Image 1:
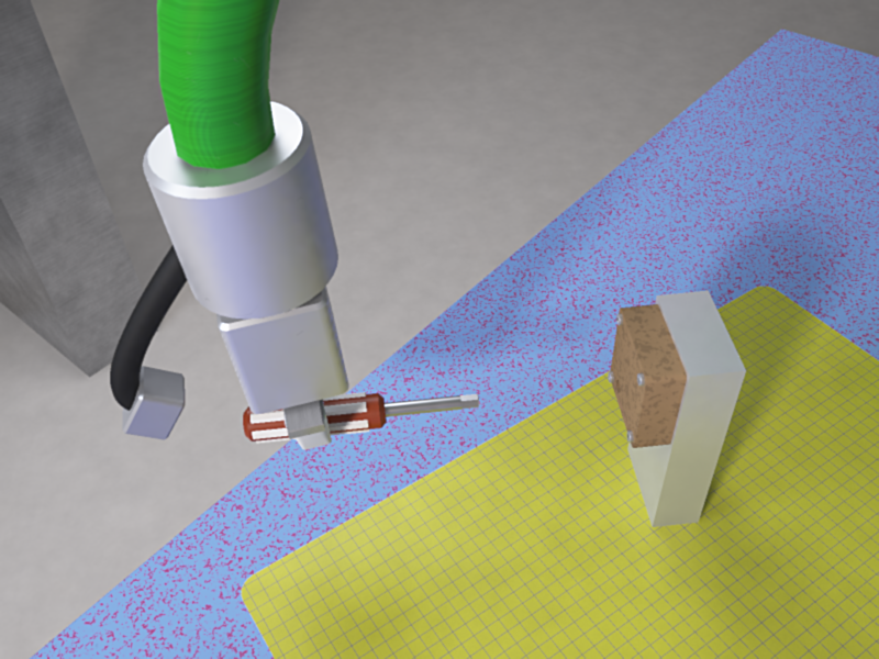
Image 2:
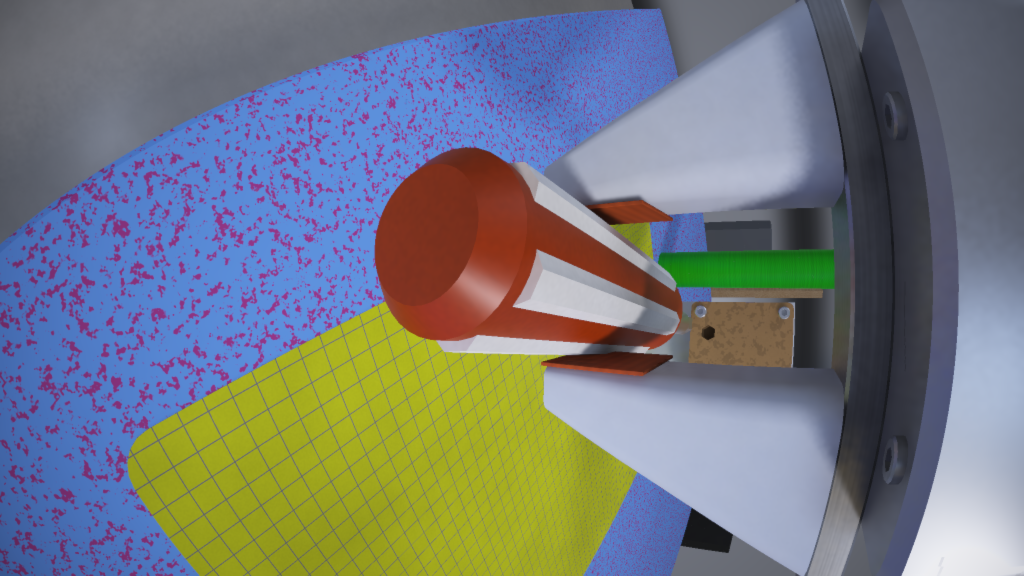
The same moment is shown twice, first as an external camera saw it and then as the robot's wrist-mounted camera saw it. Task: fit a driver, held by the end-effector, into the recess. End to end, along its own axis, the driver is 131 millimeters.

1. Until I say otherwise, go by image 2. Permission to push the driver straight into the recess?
Yes. It's lined up and straight, so slide it straight in.
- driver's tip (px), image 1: [478, 400]
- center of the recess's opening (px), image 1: [618, 386]
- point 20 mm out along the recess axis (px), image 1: [583, 389]
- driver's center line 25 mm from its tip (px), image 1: [434, 405]
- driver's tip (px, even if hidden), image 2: [683, 324]
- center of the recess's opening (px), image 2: [708, 332]
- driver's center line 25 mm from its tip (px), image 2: [669, 319]
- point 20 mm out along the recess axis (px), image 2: [703, 331]
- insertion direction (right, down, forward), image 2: [0.55, 0.14, 0.83]
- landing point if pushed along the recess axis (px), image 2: [708, 332]
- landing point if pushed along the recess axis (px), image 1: [618, 386]
